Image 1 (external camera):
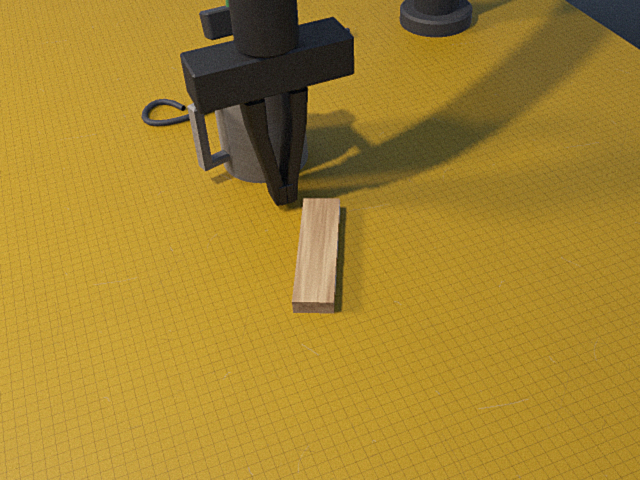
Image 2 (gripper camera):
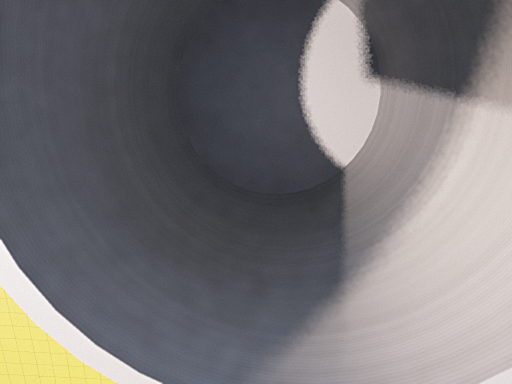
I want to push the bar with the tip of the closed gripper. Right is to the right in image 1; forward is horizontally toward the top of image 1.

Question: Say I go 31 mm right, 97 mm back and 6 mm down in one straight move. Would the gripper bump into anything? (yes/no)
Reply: yes
